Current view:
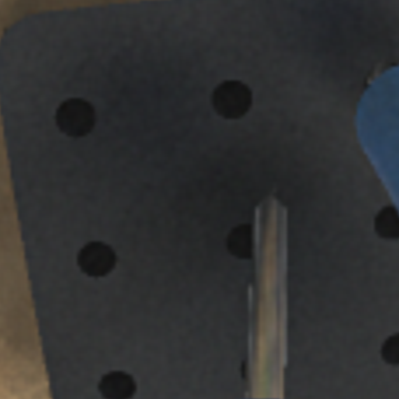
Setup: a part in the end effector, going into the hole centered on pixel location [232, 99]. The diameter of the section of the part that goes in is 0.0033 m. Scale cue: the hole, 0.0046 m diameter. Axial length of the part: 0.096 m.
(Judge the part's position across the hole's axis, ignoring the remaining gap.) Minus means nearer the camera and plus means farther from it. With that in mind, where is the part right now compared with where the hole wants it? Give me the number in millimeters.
+8.7 mm
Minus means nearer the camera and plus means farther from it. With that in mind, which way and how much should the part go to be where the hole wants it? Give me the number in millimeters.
-8.7 mm
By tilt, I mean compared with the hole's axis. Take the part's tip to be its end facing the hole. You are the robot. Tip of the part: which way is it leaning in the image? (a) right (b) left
a
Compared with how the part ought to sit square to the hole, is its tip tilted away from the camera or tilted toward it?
Toward it
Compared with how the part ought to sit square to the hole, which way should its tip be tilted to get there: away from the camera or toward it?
Away from the camera
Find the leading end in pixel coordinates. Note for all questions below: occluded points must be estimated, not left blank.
(271, 187)
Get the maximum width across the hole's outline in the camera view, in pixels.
42 px
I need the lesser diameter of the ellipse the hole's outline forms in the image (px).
39 px
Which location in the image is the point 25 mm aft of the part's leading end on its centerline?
(266, 346)
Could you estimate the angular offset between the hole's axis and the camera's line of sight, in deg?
19°
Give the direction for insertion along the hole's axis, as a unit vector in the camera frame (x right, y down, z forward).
[-0.14, -0.28, 0.95]
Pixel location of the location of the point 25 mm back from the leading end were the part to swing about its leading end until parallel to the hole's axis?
(306, 294)
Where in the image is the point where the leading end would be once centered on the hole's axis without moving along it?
(237, 118)
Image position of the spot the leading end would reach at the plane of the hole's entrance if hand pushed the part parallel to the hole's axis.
(264, 166)
